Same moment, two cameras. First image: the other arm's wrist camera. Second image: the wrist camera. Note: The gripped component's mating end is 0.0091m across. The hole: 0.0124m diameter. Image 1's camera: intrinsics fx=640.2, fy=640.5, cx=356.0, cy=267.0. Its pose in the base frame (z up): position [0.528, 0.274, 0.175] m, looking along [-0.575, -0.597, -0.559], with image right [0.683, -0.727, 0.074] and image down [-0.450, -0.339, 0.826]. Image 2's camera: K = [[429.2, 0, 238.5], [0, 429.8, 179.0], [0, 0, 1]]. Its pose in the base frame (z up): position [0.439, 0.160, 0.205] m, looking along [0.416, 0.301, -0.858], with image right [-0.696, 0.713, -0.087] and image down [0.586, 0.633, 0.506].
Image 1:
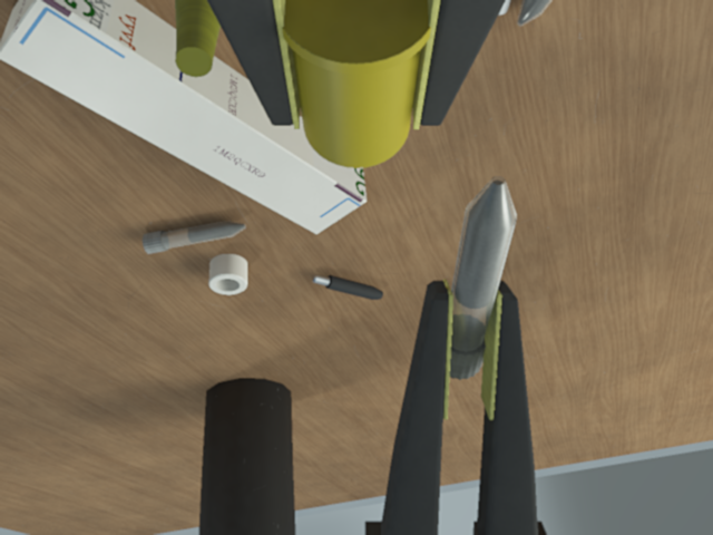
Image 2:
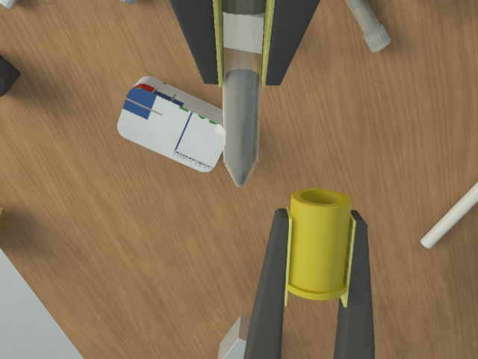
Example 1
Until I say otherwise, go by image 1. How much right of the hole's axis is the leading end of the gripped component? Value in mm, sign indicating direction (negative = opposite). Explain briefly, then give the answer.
Tip at (498, 180), hole at (356, 122)
Gap along the axis ≈ 5.5 mm
Pushed straight in, it lands at (505, 164)
Its miss has a component of 154.6 px right
Scale that way ≈ 6.16 px/mm
Offset = 154.6 / 6.16 = 25.1 mm
So: 25.1
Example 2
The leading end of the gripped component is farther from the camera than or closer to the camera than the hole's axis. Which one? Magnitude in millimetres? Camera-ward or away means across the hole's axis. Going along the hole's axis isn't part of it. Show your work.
Image 1: tip at (498, 180), hole at (356, 122)
Image 2: tip at (240, 185), hole at (321, 196)
Let g be the gap along the axis, d the offset away from image 1's camera, and s the offset to the right in image 1
s ≈ 25.1 mm
In image 1 it looks 9.6 mm out along the axis: 0.54 g - 0.82 d + 0.18 s = 9.6
In image 2 it looks 1.3 mm out along the axis: 0.95 g + 0.29 d - 0.13 s = 1.3
Solving: g = 5.6 mm, d = -2.5 mm
So: 2.5 mm closer
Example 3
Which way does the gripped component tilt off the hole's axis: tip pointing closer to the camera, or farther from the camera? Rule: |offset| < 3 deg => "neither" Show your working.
Tip at (498, 180)
50 mm back along its center line: (462, 342)
If it were straight, that would be at (455, 277)
The difference has a component of 65.7 px closer to the camera
At about 4.04 px/mm, that's 65.7 / 4.04 = 16.3 mm
Its tail end leans asin(16.3 / 50) = 19° that way, so its tip points farther from the camera
So: farther
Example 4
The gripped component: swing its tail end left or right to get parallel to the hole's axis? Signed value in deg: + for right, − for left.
-4
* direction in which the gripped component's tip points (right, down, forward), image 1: [0.00, -0.64, -0.77]
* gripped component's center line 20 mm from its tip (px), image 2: (241, 120)
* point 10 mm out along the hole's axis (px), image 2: (323, 164)
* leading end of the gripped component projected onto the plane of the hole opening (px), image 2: (239, 204)
